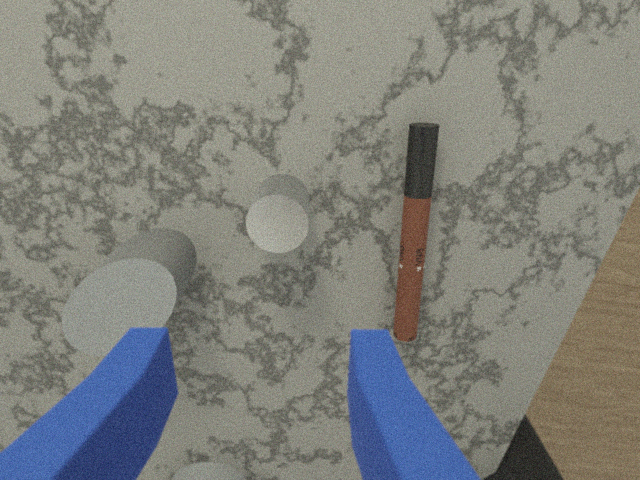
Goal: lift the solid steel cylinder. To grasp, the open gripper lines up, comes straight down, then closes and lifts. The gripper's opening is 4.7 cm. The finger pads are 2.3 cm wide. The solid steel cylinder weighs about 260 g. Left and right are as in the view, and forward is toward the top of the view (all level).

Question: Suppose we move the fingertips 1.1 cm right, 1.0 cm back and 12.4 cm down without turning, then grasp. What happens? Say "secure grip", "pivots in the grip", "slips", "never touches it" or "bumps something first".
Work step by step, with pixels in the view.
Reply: Open fingertips: [265, 223] and [350, 224]
Their height above the table: 2.7 cm
Way in: a finger hits the solid steel cylinder at [248, 232].
Answer: bumps something first
